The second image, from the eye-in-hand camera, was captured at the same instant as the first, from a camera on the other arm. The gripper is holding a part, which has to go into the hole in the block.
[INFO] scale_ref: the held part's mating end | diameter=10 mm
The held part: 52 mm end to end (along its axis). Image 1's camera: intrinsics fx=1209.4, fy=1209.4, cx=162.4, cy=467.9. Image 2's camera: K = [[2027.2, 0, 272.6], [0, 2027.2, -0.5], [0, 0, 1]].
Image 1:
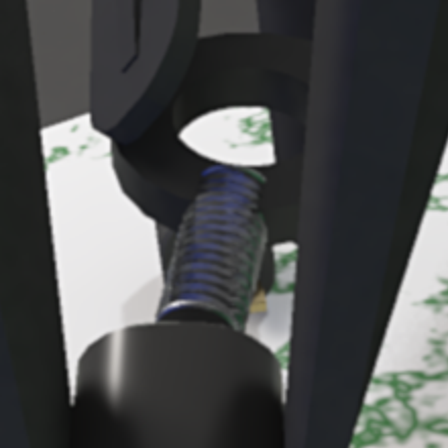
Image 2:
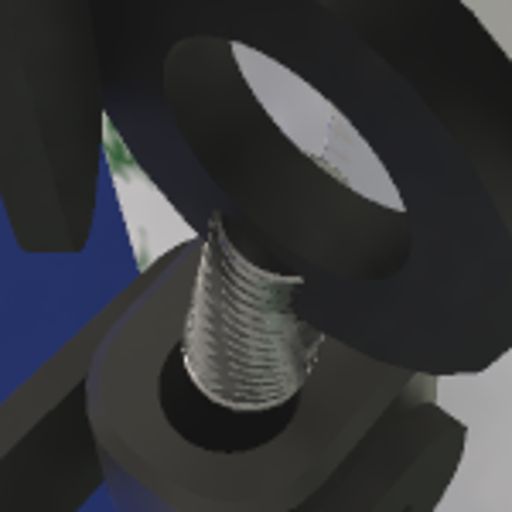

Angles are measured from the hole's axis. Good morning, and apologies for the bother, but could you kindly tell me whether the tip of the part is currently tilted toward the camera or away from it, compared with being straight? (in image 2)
Away
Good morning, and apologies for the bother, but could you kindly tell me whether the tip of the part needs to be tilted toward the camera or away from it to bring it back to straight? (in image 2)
Toward
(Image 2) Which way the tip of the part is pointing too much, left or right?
It points too much to the left.
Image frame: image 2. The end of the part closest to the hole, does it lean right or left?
It leans left.
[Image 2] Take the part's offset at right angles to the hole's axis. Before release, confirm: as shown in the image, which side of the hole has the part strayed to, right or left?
Right
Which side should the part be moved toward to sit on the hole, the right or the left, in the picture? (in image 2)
left
